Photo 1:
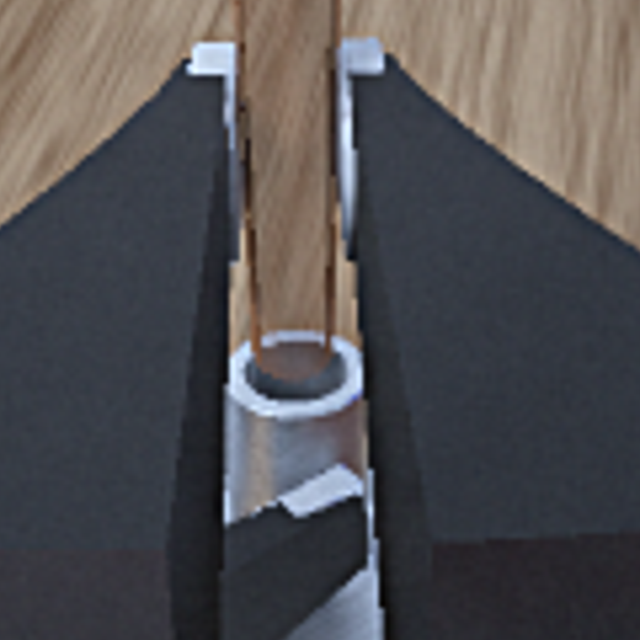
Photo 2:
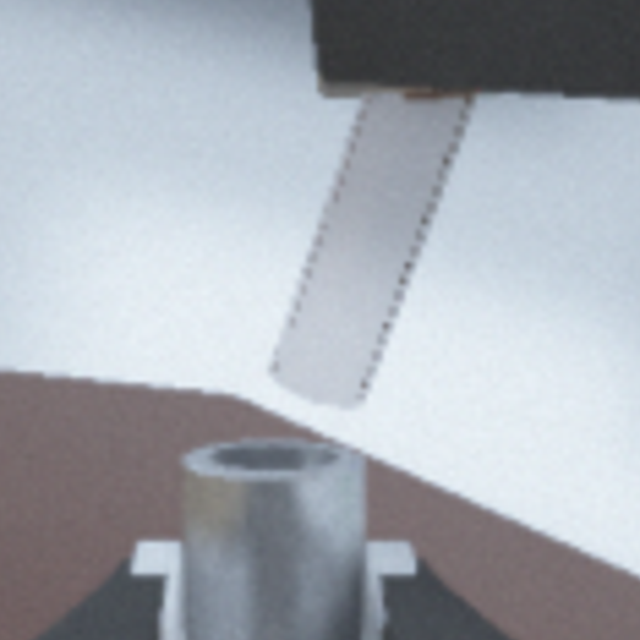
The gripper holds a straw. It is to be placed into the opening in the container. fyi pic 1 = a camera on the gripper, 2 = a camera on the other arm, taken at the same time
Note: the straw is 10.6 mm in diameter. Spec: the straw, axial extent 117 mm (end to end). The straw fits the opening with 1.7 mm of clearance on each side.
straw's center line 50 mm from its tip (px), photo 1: [288, 85]
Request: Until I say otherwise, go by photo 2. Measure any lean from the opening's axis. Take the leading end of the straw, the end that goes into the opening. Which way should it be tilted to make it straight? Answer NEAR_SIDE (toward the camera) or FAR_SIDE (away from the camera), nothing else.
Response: NEAR_SIDE
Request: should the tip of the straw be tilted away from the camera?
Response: no
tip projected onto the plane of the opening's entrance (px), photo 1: [294, 396]
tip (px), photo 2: [316, 385]
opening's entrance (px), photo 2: [273, 456]
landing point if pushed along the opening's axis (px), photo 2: [316, 463]
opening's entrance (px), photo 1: [296, 370]
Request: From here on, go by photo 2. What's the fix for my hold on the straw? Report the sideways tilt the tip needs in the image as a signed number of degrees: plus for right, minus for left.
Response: 18°
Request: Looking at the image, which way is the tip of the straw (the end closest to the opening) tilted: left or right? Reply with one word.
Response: left
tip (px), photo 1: [292, 345]
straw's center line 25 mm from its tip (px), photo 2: [396, 162]
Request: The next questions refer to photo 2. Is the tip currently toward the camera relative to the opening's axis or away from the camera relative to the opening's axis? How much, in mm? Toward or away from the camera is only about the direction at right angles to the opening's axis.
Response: toward, 3.4 mm
